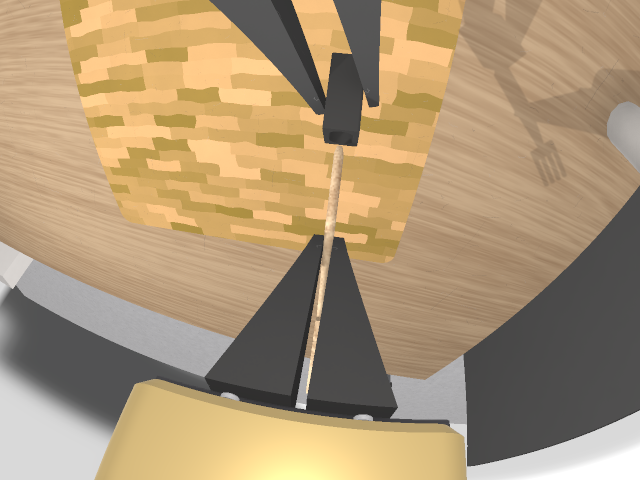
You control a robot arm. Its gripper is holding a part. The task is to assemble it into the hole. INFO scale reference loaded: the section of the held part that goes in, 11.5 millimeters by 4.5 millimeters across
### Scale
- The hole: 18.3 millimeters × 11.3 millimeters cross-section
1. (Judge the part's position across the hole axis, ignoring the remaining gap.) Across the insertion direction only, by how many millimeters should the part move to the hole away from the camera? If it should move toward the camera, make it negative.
-6.6 mm
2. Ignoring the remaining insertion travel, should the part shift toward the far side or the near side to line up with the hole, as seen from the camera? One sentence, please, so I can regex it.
It should shift toward the near side.
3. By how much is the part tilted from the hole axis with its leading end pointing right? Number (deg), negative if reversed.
0
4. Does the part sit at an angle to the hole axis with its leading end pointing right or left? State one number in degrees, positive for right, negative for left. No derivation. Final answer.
0
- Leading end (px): (339, 147)
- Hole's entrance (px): (340, 137)
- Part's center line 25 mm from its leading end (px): (333, 198)
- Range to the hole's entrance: 14.8 cm
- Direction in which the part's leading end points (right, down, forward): [0.12, -0.99, -0.02]
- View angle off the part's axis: 74°
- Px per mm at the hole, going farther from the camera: 0.6
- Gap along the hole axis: 2.9 mm
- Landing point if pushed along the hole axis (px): (340, 142)
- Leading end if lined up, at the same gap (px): (340, 143)
